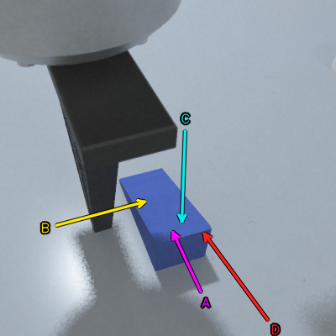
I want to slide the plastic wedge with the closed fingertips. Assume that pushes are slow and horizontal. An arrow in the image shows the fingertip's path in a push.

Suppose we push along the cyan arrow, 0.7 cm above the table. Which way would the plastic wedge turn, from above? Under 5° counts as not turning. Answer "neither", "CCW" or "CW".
neither
